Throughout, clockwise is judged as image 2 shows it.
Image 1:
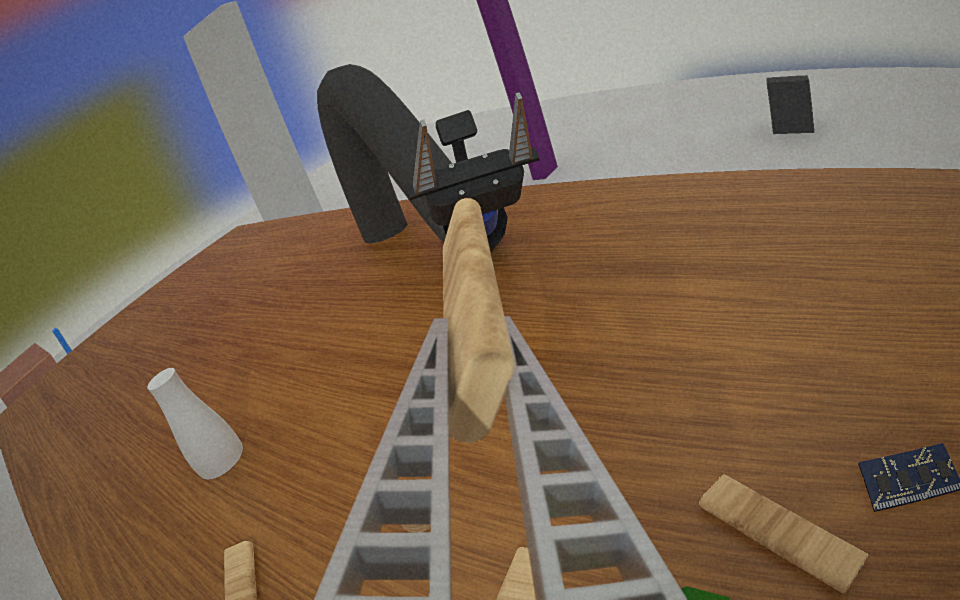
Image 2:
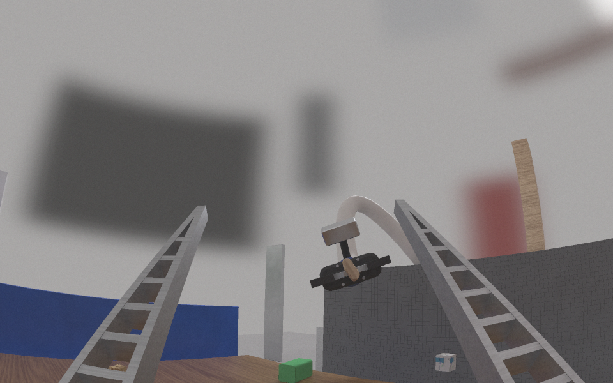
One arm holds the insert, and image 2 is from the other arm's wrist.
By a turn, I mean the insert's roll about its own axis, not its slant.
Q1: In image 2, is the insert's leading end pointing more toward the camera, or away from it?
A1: toward

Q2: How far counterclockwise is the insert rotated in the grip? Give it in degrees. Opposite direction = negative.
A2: 16.6

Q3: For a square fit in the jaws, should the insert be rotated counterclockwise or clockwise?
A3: clockwise
